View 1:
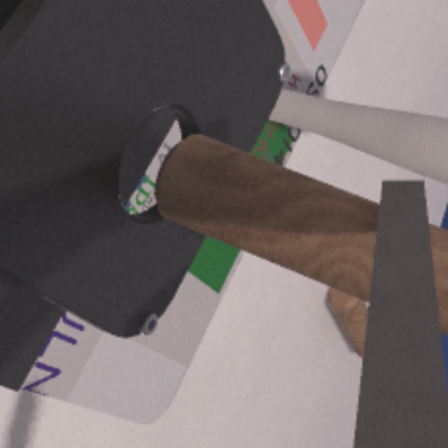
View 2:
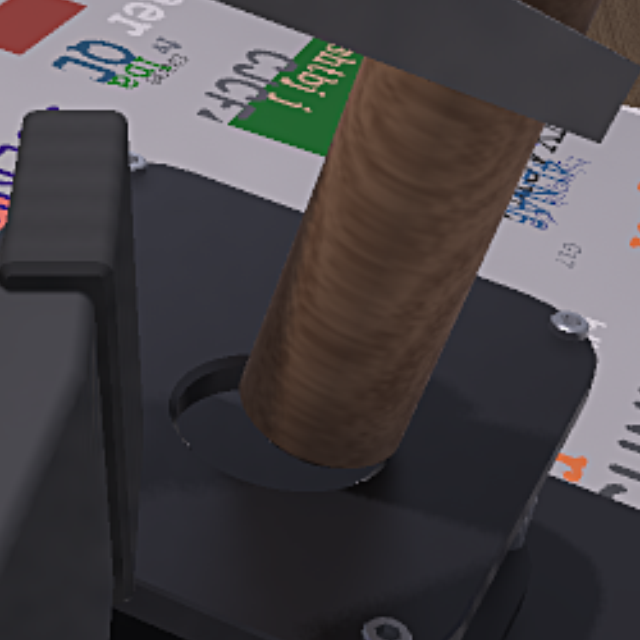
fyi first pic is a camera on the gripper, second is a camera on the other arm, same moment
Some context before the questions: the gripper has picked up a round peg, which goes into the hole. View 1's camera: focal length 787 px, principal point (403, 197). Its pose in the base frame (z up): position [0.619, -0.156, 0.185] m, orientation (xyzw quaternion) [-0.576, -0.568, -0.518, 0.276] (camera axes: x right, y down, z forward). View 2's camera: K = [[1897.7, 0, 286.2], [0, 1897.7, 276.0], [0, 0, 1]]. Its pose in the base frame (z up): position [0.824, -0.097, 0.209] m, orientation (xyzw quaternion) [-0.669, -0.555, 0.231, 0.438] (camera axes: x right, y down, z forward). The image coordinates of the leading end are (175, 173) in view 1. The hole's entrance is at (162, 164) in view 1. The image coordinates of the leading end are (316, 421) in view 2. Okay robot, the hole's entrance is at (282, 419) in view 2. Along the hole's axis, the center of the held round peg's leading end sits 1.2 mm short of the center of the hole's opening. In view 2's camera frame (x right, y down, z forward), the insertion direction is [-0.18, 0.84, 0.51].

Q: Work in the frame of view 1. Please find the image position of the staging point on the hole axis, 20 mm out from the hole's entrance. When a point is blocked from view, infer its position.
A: (246, 191)
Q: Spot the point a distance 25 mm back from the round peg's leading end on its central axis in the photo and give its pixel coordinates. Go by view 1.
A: (284, 216)
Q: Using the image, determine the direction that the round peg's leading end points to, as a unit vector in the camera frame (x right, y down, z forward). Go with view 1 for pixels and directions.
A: [-0.92, -0.35, 0.19]
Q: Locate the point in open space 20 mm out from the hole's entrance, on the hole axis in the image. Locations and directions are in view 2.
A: (316, 266)
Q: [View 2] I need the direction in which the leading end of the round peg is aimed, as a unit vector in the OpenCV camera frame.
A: [-0.30, 0.77, 0.56]
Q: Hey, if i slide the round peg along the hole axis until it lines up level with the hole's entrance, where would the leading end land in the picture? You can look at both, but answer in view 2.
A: (313, 430)
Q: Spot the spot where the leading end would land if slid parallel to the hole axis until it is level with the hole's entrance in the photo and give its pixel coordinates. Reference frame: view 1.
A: (171, 171)
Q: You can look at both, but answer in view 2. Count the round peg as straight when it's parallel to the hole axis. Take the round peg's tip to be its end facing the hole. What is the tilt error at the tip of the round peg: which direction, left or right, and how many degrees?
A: Left, 8°
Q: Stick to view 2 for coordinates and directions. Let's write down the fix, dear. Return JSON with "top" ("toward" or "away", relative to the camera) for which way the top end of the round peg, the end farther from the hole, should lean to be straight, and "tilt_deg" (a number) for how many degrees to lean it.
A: {"top": "away", "tilt_deg": 4}
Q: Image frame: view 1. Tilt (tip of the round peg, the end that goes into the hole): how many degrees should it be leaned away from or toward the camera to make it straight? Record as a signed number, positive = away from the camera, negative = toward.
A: 7°
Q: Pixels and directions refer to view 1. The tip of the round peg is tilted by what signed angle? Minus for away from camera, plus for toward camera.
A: +7°
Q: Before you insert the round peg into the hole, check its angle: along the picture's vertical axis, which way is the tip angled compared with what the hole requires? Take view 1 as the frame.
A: Up
